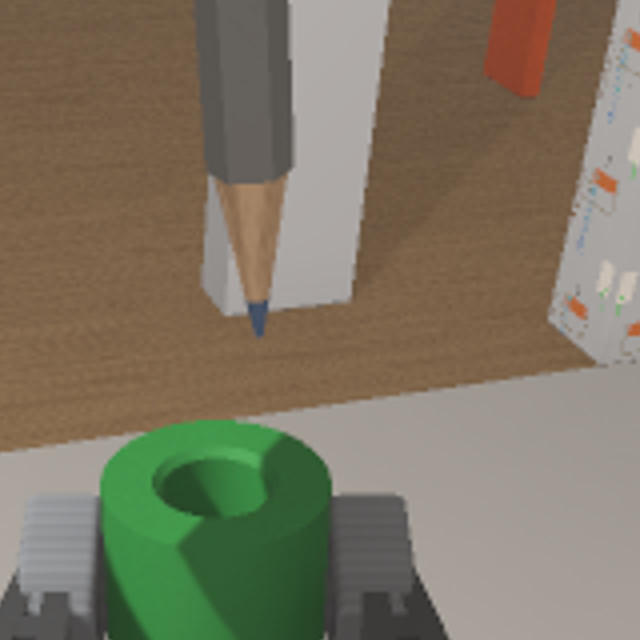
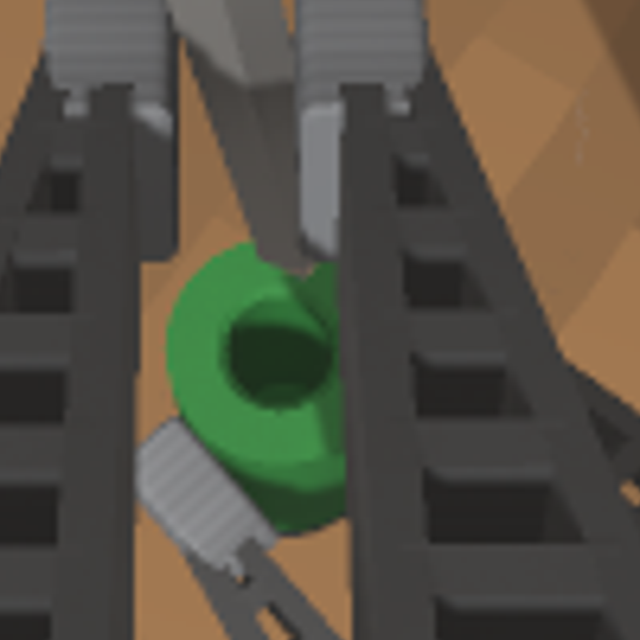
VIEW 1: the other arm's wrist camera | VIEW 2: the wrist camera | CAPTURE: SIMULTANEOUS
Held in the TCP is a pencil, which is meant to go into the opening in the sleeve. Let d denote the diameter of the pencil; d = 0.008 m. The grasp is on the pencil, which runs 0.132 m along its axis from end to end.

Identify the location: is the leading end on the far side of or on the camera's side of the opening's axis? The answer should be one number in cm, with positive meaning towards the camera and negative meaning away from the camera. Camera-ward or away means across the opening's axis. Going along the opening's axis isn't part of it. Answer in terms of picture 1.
-0.07
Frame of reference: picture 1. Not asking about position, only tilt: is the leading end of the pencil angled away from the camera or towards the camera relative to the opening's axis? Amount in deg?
Towards, 1.1°
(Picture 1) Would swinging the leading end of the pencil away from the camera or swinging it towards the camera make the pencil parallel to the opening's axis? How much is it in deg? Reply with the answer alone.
Away, 1.1°
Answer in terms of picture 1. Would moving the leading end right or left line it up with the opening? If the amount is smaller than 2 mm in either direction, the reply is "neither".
Left
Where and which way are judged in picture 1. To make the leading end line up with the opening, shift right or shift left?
Left
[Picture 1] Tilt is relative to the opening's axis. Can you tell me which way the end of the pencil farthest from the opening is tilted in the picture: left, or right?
Left
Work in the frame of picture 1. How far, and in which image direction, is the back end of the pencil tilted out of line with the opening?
3.8° to the left
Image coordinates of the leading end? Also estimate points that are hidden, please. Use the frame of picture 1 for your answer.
(259, 335)
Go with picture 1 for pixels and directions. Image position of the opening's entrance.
(215, 480)
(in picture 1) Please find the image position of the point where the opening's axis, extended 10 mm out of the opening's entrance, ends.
(215, 396)
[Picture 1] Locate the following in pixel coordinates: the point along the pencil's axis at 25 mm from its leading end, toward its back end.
(245, 76)
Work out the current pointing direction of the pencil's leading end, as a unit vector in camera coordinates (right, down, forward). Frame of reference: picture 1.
[0.07, 0.84, 0.54]
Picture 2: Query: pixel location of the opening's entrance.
(279, 347)
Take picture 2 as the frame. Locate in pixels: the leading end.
(304, 274)
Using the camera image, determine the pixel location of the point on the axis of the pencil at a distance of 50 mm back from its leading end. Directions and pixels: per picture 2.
(261, 120)
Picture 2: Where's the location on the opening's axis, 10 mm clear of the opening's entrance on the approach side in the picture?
(278, 324)
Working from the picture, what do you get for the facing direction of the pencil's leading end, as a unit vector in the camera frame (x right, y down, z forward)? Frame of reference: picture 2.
[0.10, 0.37, 0.92]
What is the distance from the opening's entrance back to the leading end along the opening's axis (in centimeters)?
1.63 cm
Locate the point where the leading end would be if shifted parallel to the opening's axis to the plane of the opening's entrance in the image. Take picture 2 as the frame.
(305, 316)
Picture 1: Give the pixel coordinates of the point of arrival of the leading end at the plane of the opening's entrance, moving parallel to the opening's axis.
(256, 476)
